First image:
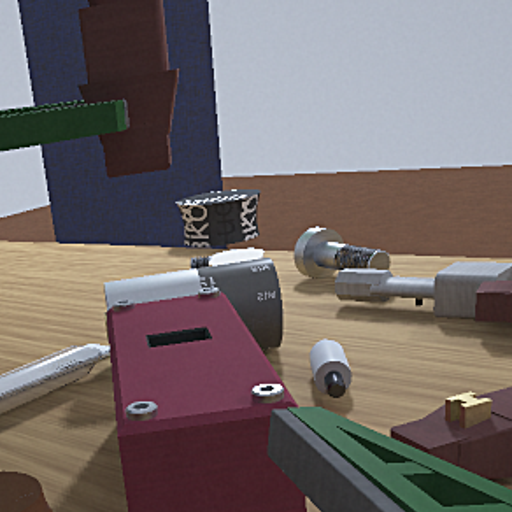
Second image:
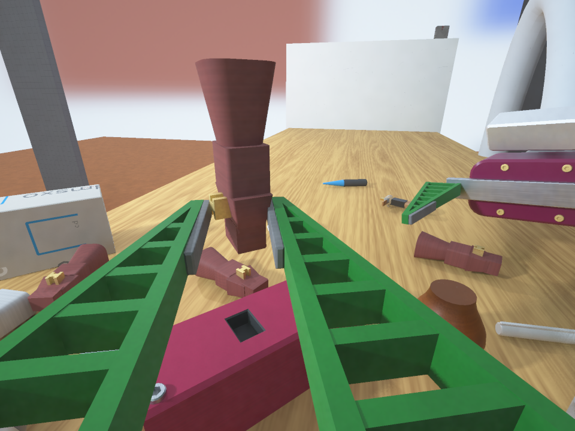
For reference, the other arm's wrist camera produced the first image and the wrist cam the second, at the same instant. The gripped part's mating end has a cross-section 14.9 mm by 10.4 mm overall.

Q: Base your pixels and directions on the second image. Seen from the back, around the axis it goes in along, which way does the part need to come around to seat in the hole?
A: Counterclockwise

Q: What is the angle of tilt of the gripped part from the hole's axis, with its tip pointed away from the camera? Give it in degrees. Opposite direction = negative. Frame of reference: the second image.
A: 0.0

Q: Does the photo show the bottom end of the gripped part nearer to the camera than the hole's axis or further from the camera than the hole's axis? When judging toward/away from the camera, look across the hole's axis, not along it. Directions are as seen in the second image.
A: nearer

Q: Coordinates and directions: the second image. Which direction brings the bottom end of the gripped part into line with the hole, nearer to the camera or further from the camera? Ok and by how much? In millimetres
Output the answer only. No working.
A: 4 mm further

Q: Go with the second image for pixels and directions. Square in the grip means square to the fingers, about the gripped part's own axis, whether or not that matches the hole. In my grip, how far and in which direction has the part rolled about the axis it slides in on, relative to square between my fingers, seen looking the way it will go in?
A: 18.8° counterclockwise
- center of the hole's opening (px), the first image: [178, 337]
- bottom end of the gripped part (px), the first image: [140, 171]
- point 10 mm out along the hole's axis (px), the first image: [174, 299]
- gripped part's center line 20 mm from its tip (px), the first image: [129, 80]
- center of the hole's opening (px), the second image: [244, 324]
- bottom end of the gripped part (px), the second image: [245, 242]
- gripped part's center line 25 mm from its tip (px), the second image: [241, 175]
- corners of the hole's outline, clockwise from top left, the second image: [226, 319], [247, 309], [263, 330], [241, 341]
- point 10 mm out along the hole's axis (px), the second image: [243, 305]
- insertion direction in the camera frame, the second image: [0.00, 0.92, 0.38]
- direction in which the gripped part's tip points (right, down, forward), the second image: [0.00, 0.92, 0.38]
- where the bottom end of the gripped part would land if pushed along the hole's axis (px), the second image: [250, 331]
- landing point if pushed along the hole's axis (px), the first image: [159, 340]
